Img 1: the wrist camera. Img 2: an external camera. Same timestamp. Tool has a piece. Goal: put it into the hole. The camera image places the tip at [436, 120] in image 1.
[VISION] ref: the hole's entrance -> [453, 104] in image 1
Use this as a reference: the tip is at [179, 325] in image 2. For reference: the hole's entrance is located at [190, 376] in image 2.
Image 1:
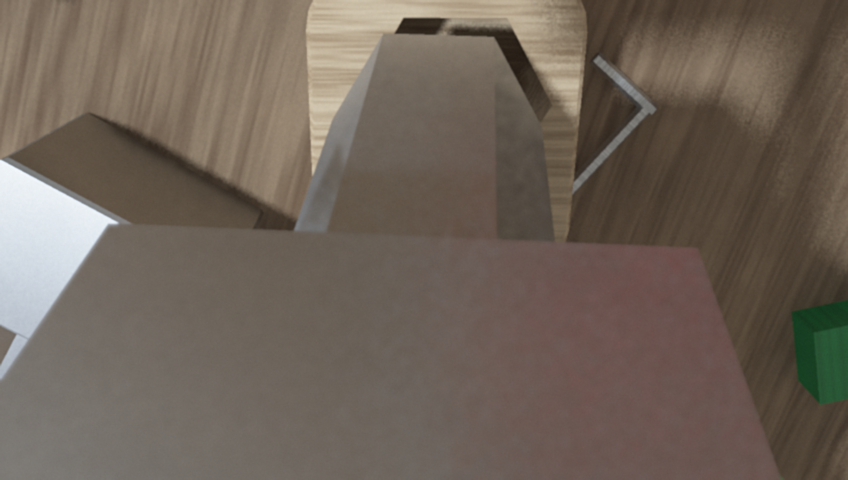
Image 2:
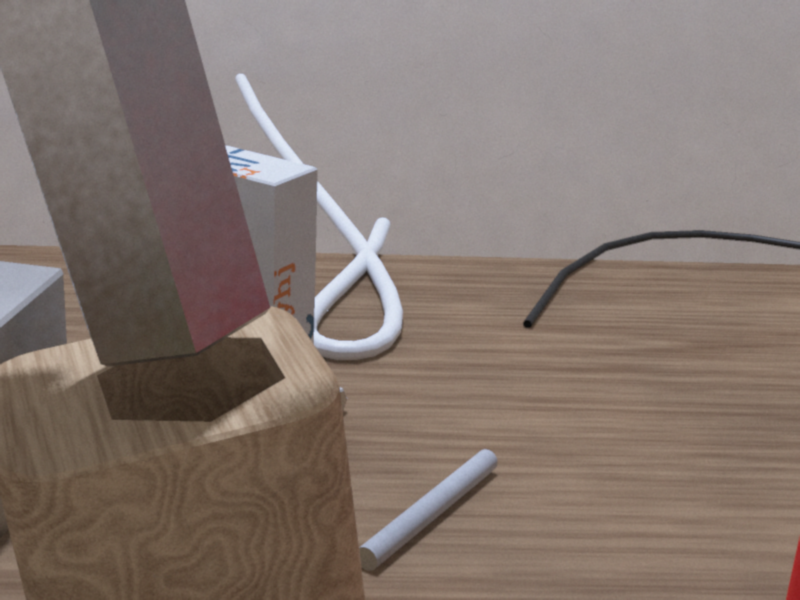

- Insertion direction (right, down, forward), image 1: [-0.03, -0.44, 0.90]
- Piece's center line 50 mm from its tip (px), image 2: [105, 83]
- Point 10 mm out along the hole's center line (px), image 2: [182, 331]
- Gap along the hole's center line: 9.9 mm
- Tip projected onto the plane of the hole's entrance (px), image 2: [186, 368]
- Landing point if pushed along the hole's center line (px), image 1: [434, 104]
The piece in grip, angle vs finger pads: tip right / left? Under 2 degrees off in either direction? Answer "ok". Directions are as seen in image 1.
Right
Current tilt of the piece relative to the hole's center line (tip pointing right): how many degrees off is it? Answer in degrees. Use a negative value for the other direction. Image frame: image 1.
6
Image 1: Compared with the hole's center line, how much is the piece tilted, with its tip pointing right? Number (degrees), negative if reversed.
6
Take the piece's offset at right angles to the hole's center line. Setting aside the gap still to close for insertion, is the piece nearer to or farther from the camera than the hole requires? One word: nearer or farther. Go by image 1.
nearer
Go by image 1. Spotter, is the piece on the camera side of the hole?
Yes
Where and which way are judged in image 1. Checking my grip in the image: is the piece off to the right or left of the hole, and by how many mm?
Left, 3.5 mm
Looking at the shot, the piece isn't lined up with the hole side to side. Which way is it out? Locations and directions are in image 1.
Left
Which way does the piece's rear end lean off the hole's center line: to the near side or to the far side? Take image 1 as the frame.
Far side
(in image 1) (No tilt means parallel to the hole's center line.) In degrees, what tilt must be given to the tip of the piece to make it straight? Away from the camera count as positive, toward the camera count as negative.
+5°
